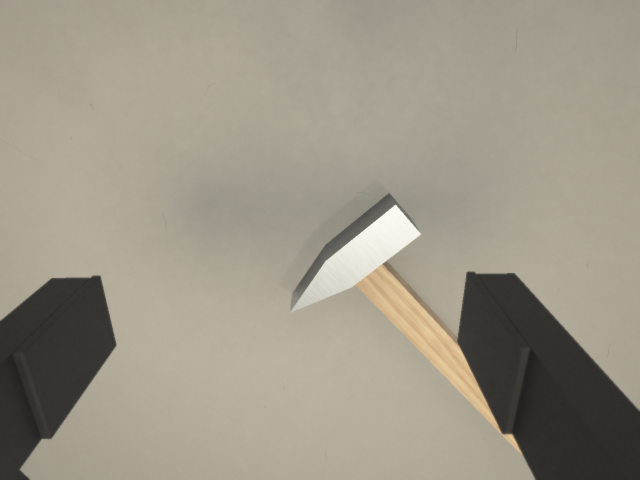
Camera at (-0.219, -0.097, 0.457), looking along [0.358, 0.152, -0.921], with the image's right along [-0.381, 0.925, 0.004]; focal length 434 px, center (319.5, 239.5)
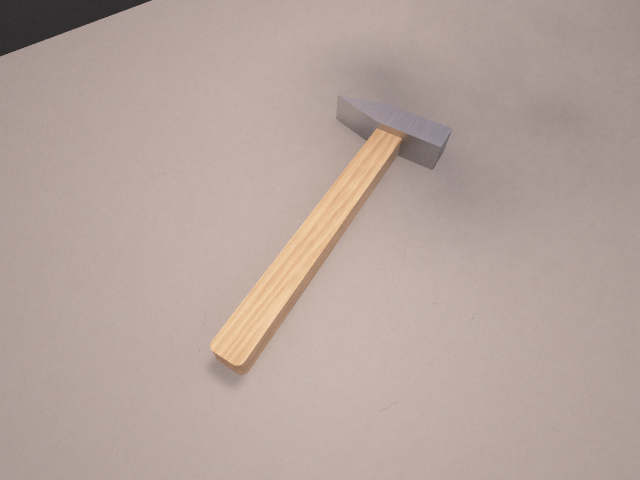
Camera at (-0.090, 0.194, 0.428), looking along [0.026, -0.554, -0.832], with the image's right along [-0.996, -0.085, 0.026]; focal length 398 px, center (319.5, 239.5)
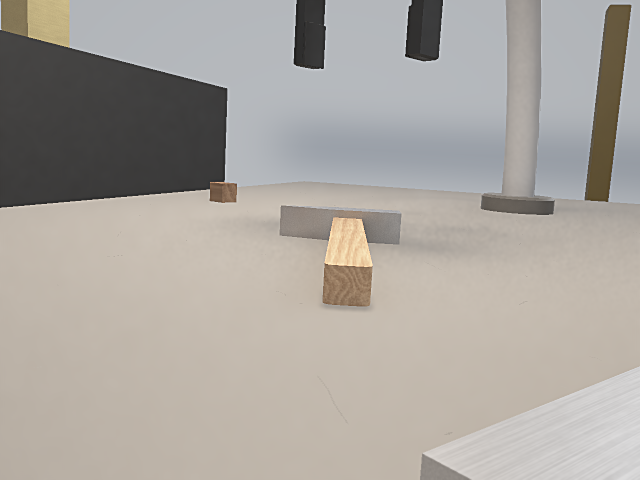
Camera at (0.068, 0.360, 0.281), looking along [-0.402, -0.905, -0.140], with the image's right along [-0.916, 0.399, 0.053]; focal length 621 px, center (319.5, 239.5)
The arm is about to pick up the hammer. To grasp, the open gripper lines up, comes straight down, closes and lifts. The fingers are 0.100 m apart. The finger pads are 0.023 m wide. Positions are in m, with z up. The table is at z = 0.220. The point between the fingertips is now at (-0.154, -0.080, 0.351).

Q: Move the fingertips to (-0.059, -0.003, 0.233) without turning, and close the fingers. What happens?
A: A finger hits the hammer on the way in.

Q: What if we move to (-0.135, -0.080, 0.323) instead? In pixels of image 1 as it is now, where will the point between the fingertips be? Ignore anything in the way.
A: (271, 311)

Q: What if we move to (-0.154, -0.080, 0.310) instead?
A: (292, 251)

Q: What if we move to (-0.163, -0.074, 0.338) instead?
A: (316, 268)
